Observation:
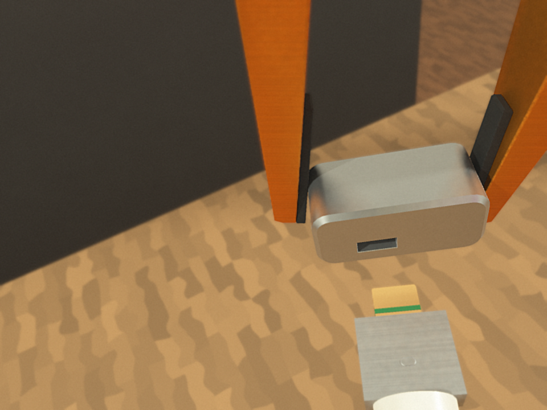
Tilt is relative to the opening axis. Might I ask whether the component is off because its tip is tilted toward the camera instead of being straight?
Yes
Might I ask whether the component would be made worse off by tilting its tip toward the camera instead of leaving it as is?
Yes
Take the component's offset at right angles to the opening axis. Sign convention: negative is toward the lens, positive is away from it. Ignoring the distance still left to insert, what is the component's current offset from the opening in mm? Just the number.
-2.8
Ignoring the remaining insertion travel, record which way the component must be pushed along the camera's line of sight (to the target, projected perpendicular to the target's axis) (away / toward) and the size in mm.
Away, 2.8 mm
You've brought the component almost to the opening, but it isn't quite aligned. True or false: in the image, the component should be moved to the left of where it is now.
True
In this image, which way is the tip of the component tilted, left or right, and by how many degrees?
Right, 1.5 degrees
